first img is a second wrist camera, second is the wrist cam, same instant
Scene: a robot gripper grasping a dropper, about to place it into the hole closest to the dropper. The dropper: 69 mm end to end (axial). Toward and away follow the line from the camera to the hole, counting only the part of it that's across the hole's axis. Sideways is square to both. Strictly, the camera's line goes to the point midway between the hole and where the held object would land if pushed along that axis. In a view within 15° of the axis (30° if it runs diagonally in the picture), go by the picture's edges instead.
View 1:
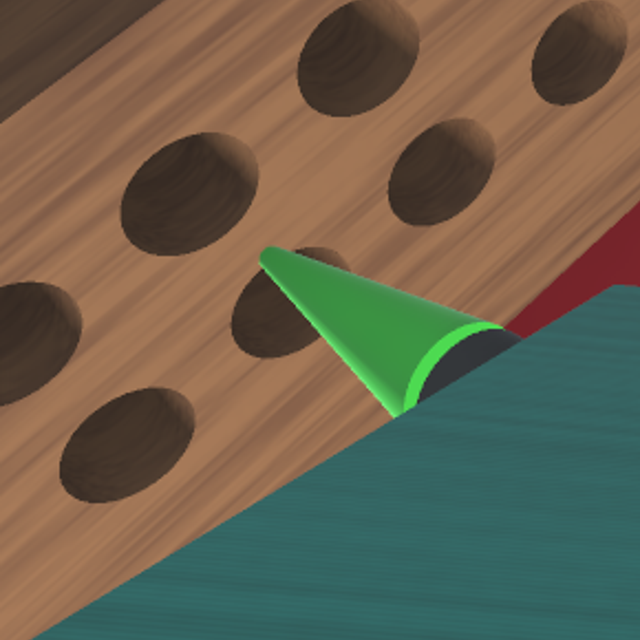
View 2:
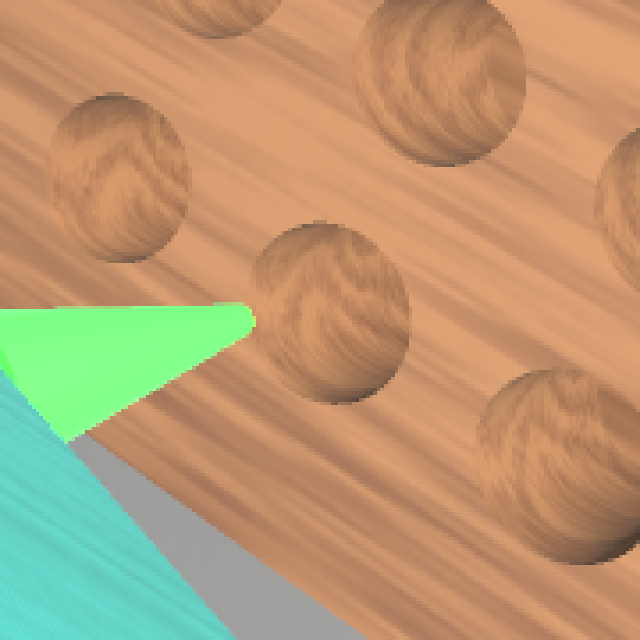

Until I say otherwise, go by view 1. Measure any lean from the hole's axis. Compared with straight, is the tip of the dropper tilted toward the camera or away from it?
The tip is tilted 7° away from the camera.
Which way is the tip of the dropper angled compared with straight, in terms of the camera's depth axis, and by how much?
Away from the camera, 7°
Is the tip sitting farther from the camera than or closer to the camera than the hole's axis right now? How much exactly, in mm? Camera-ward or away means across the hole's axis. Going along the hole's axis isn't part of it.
0 mm
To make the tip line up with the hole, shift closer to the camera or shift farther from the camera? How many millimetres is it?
0 mm
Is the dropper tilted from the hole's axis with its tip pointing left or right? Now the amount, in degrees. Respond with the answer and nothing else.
7° left
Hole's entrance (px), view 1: [191, 194]
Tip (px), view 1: [269, 257]
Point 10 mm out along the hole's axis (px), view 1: [275, 283]
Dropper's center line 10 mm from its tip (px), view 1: [369, 323]
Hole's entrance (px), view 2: [326, 313]
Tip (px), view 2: [241, 319]
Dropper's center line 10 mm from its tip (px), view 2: [95, 361]
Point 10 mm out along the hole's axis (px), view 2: [230, 341]
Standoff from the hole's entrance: 8 mm
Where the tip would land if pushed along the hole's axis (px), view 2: [315, 298]
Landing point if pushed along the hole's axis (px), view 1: [205, 189]
